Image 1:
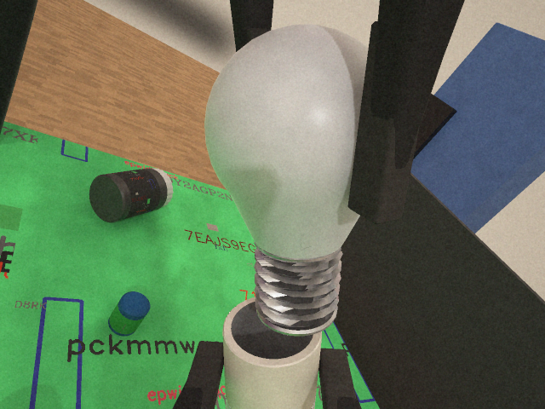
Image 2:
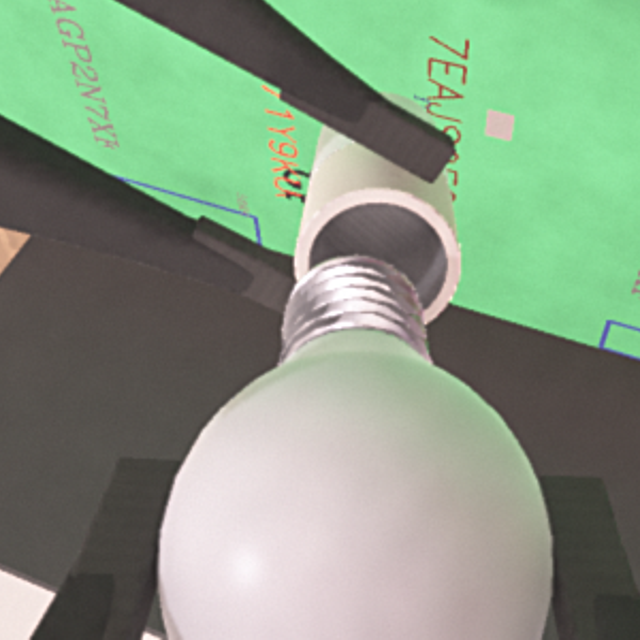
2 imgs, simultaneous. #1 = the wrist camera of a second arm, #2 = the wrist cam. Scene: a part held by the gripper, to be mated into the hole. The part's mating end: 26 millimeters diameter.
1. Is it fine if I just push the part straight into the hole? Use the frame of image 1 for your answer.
Not yet. Shift the part 7.3 mm left. Then guide it straight in.
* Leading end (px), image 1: (296, 309)
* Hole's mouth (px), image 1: (272, 325)
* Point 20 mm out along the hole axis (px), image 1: (274, 274)
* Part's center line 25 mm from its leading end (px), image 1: (298, 238)
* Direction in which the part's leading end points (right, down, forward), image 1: [0.00, 0.93, 0.37]
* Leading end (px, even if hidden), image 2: (354, 313)
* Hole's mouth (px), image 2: (377, 266)
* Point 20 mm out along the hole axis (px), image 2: (376, 322)
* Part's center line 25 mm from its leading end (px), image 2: (355, 396)
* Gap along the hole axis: 7.6 mm
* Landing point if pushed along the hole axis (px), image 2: (355, 292)
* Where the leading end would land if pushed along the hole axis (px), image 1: (294, 328)
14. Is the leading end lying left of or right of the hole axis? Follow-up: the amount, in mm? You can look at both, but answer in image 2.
Left, 4.0 mm
